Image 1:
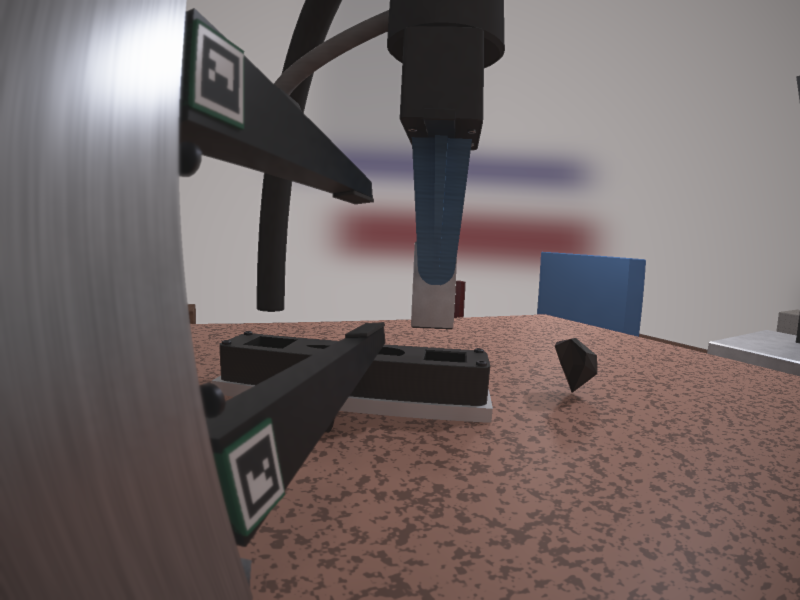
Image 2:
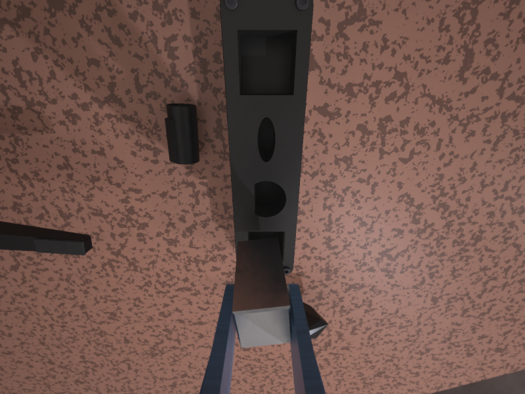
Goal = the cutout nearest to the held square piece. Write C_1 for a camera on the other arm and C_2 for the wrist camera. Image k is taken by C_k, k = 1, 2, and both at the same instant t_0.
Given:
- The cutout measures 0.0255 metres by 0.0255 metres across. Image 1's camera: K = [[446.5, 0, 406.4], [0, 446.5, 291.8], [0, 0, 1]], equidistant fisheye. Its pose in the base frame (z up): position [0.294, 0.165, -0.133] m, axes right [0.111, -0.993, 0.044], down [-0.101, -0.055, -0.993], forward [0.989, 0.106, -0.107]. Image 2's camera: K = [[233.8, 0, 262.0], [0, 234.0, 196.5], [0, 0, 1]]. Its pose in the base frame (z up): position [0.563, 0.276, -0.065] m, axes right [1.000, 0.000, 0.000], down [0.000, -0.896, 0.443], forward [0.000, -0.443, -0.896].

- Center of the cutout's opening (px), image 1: (445, 355)
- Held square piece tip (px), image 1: (431, 325)
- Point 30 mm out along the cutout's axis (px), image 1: (447, 308)
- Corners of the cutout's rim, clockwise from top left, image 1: (426, 350), (465, 352), (465, 362), (423, 359)
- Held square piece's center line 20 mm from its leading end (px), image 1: (432, 293)
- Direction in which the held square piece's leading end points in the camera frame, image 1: [-0.05, 1.00, 0.06]
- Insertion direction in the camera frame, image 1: [-0.04, 0.99, 0.11]
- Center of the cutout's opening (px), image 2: (265, 247)
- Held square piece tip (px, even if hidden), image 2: (259, 254)
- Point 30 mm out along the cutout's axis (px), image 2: (266, 278)
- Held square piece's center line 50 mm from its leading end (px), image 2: (264, 328)
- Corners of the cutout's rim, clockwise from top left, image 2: (247, 232), (283, 232), (282, 260), (248, 260)
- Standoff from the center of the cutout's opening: 19 mm
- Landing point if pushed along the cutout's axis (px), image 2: (260, 236)
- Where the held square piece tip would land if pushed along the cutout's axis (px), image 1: (429, 356)
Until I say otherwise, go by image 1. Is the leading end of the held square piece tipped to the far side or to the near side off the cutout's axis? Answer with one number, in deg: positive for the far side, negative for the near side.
-2.6
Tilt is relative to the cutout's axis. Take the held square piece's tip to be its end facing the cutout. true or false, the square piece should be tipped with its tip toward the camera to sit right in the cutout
false
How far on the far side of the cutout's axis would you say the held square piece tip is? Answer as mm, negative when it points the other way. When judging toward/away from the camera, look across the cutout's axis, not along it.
-4
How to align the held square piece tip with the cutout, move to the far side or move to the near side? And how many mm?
Far side, 4 mm
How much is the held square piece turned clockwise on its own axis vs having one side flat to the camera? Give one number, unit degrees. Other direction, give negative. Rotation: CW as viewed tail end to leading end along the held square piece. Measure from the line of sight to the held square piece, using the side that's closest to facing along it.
-2.9
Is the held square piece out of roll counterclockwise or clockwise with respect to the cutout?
Counterclockwise
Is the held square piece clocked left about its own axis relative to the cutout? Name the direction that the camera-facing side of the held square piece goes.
No
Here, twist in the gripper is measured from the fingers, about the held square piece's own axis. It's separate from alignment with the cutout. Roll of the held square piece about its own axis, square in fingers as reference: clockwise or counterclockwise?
Counterclockwise
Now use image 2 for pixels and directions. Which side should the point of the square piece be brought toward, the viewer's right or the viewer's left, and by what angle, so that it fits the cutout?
The viewer's right, 2.6°
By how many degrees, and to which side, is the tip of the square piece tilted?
2.6° to the left
